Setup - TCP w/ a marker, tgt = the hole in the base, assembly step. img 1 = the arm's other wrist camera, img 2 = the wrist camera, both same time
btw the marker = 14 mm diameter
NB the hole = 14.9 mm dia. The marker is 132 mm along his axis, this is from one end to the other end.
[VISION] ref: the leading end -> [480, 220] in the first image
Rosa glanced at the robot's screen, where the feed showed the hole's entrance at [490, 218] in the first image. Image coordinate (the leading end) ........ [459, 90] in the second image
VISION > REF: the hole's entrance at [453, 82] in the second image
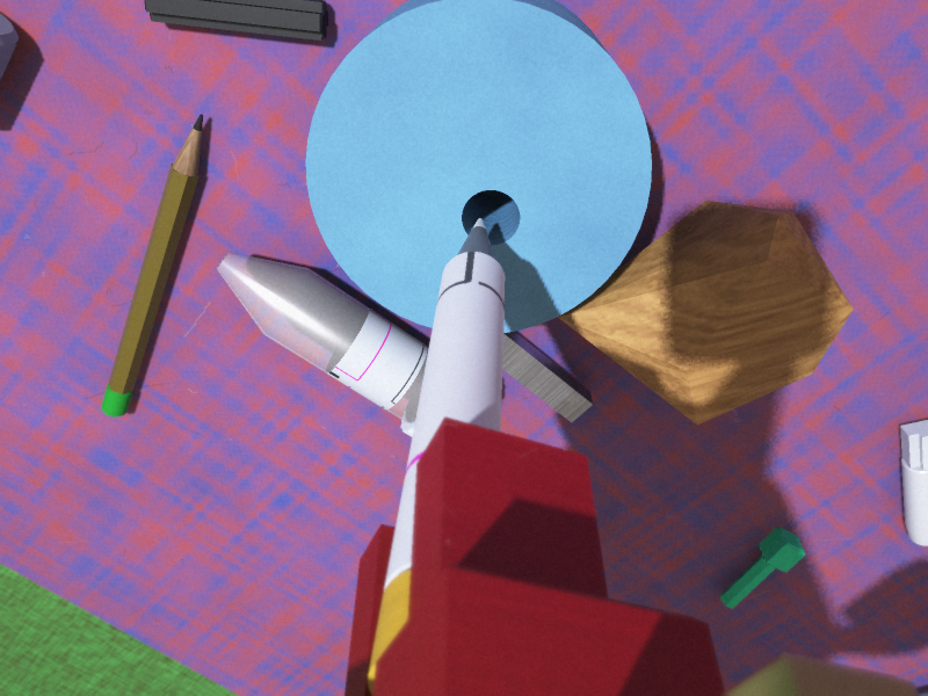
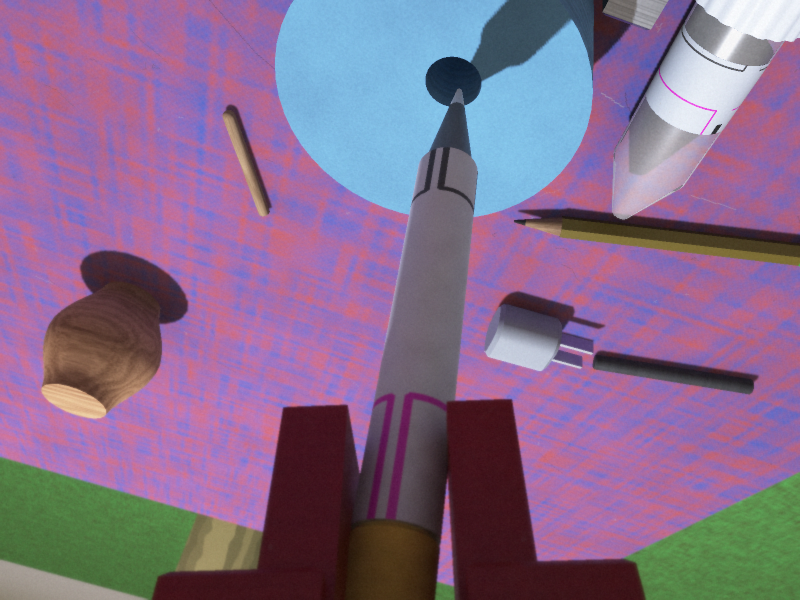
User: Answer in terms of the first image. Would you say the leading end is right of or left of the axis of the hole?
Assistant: Left
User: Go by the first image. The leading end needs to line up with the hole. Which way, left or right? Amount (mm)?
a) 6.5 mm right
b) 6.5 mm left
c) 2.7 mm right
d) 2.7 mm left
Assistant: c
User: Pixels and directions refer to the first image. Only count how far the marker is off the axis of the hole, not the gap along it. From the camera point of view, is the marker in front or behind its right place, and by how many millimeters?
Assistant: Behind, 0.7 mm
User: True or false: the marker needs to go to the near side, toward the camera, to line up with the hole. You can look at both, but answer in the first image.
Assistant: True
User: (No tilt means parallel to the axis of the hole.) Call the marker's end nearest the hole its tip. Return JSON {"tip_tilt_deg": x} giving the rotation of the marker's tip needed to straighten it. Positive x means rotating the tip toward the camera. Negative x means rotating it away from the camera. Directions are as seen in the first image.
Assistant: {"tip_tilt_deg": -3}
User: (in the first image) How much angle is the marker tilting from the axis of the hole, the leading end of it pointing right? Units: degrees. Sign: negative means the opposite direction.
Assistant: 1
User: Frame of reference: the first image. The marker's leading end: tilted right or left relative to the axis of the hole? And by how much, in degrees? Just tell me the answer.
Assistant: 1 degree right
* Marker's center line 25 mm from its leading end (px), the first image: [475, 264]
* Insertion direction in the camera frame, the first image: [0.03, -0.49, 0.87]
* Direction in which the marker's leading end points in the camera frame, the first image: [0.05, -0.53, 0.84]
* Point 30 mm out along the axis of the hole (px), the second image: [435, 154]
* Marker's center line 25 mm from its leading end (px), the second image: [450, 150]
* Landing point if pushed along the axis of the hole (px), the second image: [459, 90]
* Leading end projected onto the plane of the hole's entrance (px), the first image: [480, 220]
